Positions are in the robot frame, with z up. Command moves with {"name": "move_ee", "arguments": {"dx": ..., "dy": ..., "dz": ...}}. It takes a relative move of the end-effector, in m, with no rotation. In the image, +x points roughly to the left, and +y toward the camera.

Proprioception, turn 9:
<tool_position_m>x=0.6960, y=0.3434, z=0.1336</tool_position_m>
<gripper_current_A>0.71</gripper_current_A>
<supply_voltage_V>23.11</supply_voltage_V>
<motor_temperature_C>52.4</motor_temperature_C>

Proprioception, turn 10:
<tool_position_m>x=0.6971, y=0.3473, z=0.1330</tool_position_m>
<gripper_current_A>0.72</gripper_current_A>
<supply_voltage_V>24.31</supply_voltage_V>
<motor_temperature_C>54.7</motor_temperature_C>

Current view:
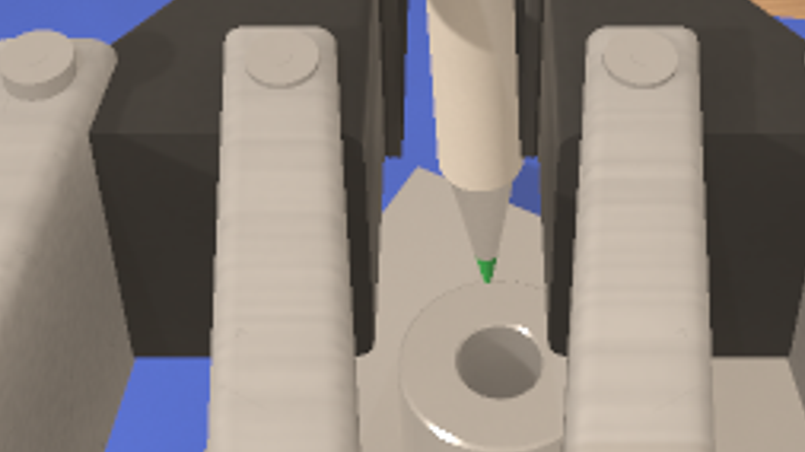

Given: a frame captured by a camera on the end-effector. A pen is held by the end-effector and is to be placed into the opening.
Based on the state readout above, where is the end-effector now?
x=0.6971, y=0.3473, z=0.1330
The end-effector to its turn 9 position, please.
{"name": "move_ee", "arguments": {"dx": -0.0011, "dy": -0.0039, "dz": 0.0006}}
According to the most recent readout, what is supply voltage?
24.31 V
